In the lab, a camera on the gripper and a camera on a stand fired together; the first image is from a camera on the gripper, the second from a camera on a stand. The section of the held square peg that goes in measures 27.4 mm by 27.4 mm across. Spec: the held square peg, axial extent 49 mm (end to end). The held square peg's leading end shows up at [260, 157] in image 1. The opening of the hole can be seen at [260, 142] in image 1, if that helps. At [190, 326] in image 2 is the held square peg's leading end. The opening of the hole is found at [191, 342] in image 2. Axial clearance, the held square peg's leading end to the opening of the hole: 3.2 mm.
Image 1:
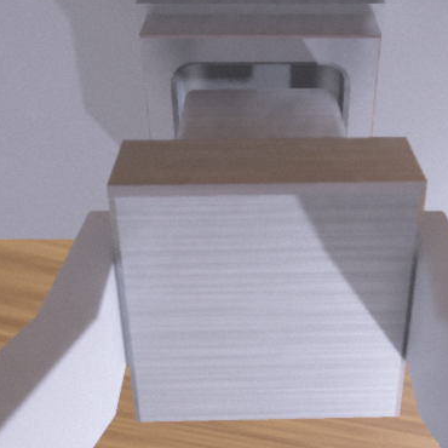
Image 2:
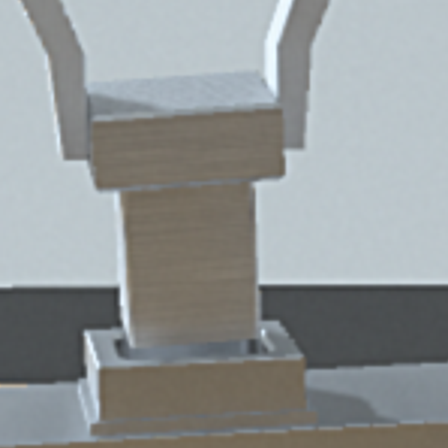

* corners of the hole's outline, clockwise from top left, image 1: [174, 67], [346, 67], [337, 209], [185, 209]
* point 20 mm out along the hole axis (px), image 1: [260, 200]
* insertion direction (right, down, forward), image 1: [0.00, -0.57, 0.82]
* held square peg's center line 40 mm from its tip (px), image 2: [180, 138]
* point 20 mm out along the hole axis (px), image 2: [187, 247]
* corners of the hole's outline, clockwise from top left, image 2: [113, 333], [254, 326], [272, 352], [123, 360]
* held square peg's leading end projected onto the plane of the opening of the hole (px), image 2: [190, 341]
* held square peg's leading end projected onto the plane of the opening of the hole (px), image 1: [260, 149]
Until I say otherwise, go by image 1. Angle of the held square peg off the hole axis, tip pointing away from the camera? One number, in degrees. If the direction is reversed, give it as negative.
5
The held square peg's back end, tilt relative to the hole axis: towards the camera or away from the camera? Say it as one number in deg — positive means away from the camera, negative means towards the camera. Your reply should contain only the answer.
-5
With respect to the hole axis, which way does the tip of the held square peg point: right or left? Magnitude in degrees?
left, 1°
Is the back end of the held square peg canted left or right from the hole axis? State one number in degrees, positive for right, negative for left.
1
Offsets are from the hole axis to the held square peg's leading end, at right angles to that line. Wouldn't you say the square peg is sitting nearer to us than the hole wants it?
No
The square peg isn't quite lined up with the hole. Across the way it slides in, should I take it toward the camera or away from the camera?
toward
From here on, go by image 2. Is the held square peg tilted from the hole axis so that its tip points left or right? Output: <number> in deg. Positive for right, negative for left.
1
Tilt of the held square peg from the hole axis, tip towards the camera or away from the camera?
away
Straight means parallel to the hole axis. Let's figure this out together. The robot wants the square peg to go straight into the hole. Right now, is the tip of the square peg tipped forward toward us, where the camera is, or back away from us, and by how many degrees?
Back away from us, 5 degrees.
